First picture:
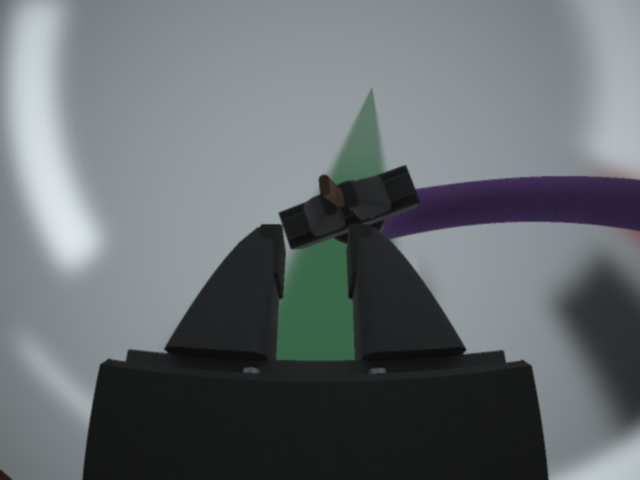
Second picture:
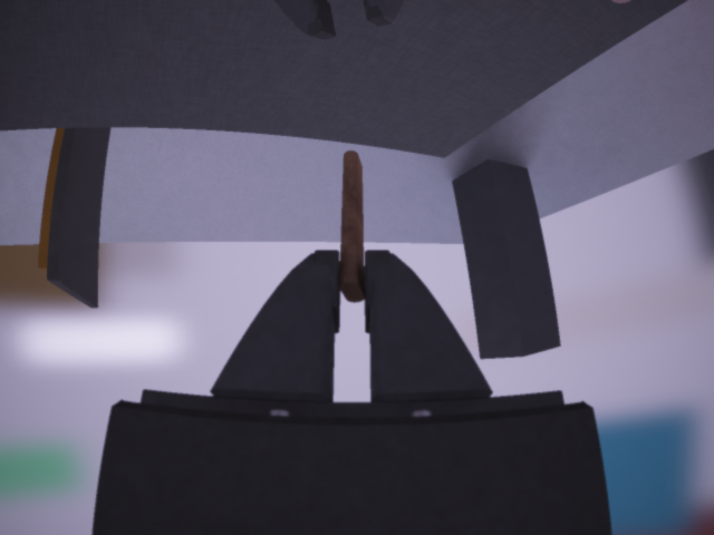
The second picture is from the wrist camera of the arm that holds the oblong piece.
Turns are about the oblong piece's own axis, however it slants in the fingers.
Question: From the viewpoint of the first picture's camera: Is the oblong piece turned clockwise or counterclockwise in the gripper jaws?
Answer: Clockwise
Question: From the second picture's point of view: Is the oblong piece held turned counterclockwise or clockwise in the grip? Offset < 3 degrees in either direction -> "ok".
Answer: Counterclockwise
